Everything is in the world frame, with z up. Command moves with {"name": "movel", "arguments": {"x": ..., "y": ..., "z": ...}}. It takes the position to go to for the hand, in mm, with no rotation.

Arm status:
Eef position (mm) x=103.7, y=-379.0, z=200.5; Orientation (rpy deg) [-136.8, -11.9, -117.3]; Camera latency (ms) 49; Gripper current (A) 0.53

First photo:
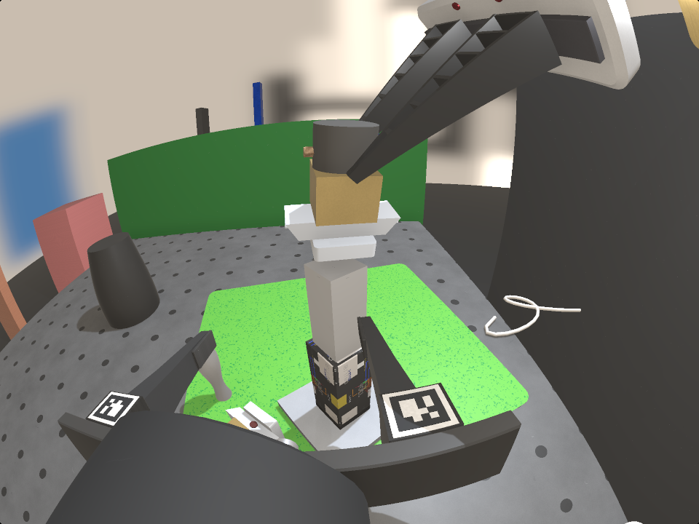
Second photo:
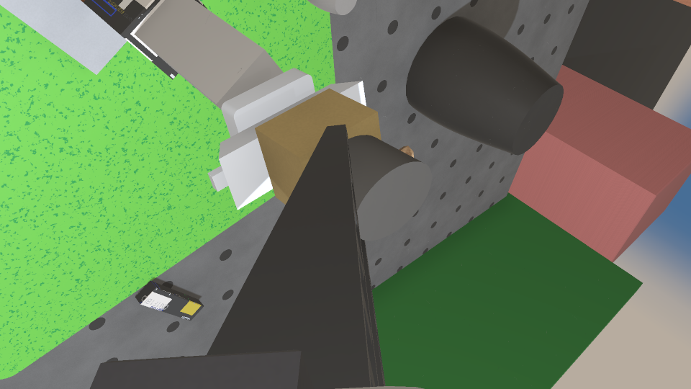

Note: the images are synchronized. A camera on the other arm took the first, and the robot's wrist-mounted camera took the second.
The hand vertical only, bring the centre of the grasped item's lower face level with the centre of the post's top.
{"name": "movel", "arguments": {"x": 103.7, "y": -379.0, "z": 189.1}}
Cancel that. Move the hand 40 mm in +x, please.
{"name": "movel", "arguments": {"x": 143.7, "y": -379.0, "z": 200.5}}
